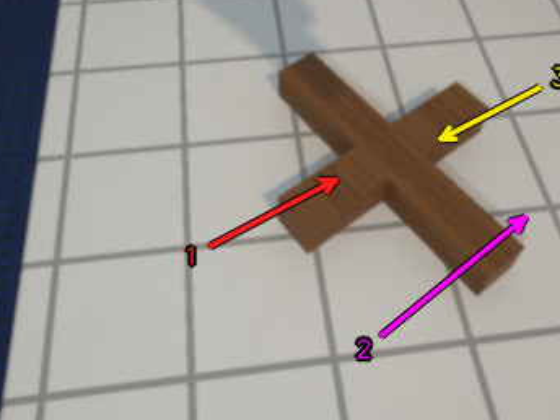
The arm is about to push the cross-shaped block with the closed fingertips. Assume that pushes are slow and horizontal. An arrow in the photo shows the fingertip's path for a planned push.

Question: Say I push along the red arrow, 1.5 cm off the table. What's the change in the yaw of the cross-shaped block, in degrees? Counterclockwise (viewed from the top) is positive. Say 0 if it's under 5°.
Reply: 0

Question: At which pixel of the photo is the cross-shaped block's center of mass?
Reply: [386, 162]

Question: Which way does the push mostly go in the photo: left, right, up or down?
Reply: right

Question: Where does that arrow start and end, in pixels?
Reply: From [210, 245] to [335, 180]
